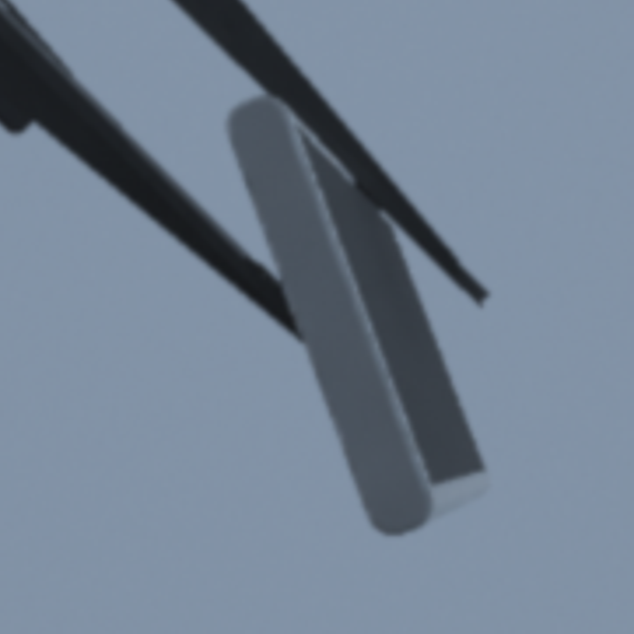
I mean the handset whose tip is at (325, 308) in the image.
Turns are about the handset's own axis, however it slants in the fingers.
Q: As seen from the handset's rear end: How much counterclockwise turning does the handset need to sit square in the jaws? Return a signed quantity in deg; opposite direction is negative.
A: -24
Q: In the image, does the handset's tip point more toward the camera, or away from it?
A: toward
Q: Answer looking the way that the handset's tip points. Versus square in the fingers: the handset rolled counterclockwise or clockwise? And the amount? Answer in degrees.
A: 24° counterclockwise
